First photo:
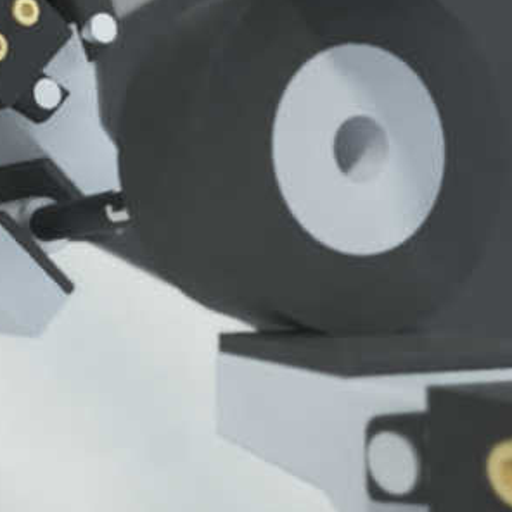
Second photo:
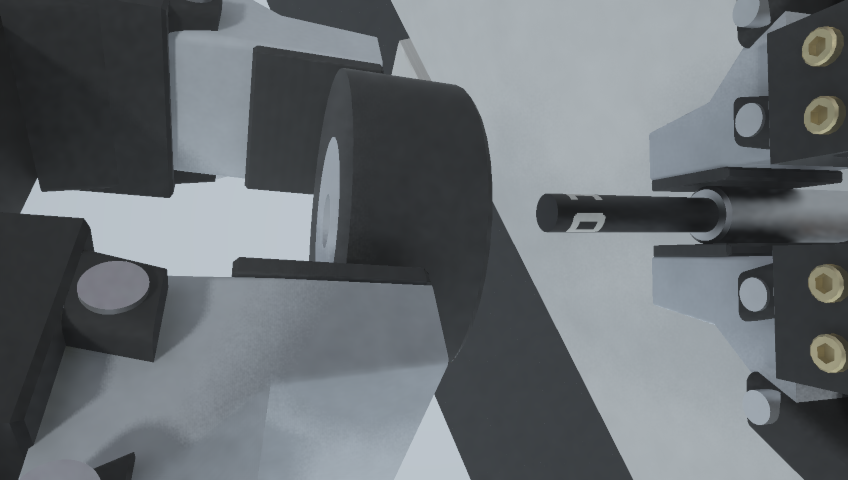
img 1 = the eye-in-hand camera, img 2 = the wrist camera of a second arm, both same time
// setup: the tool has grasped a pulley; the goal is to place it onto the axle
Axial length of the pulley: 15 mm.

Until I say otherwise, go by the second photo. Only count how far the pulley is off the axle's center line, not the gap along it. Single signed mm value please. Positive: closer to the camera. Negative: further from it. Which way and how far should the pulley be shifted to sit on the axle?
-1.7
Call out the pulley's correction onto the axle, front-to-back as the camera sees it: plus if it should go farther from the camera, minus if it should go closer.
+1.7 mm
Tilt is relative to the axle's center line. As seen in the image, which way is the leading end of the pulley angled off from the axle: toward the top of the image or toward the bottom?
bottom
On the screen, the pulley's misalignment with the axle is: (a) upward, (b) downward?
(b) downward
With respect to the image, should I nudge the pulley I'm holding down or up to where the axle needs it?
up
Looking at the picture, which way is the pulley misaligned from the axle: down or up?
Down
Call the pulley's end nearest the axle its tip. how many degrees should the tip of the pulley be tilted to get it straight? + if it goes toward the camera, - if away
-5.4°
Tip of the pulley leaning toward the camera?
Yes
